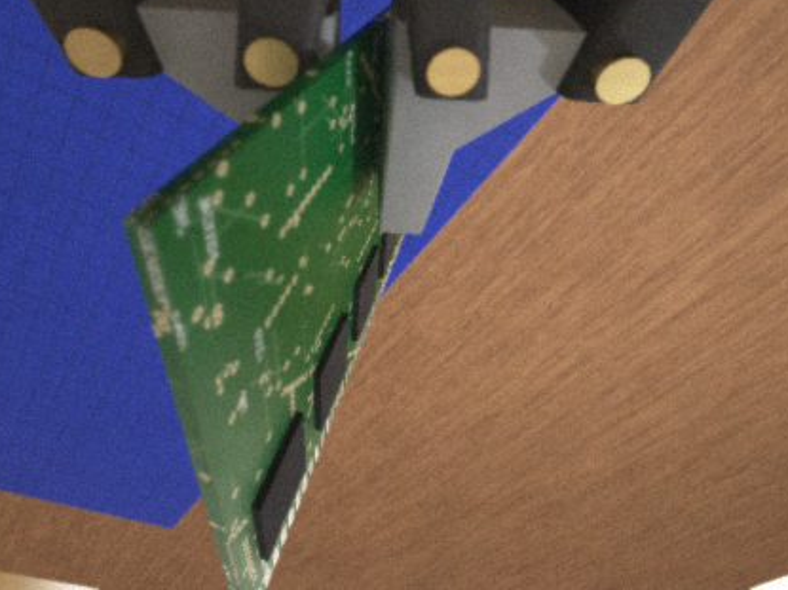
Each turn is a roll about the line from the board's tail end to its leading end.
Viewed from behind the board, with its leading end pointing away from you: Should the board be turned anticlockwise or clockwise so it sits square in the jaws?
anticlockwise
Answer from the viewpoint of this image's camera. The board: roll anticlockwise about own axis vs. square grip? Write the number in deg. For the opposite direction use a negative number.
-18.3
